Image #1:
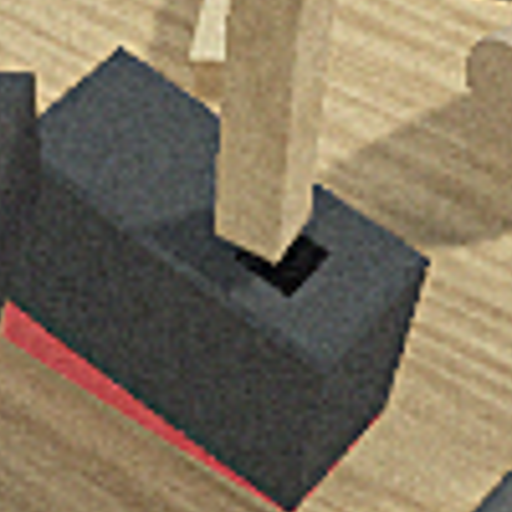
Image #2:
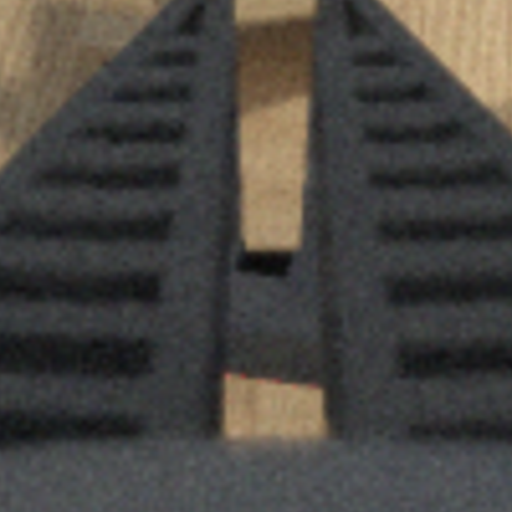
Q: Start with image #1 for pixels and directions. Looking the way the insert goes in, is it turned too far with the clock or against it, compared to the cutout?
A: Against it

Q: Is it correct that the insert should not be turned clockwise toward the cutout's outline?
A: No

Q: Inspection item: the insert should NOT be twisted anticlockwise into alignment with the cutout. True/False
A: True

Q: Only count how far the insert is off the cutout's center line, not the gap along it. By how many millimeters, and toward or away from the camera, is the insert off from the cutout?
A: 2.2 mm away from the camera.

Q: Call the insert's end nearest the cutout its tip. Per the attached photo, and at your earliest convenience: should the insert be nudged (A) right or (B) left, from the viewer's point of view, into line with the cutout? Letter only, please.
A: A

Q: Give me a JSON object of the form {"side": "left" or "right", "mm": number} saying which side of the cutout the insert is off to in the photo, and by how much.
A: {"side": "left", "mm": 3.0}

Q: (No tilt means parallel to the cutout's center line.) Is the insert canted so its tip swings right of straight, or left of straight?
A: Right
